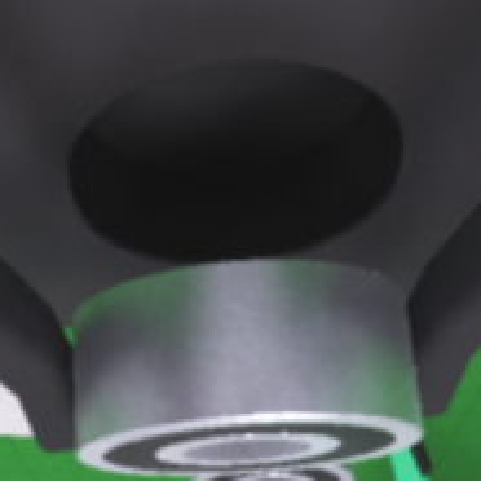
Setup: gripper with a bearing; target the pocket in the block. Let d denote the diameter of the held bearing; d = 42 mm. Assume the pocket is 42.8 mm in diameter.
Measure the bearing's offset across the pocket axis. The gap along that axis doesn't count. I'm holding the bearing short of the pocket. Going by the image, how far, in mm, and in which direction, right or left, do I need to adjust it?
1 mm, right
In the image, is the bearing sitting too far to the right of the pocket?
No
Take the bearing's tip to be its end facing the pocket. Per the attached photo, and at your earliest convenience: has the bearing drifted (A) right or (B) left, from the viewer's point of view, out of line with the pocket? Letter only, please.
B
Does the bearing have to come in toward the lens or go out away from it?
in
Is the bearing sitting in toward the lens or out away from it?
out
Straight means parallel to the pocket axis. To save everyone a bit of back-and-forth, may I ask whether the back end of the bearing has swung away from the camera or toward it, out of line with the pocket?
Away
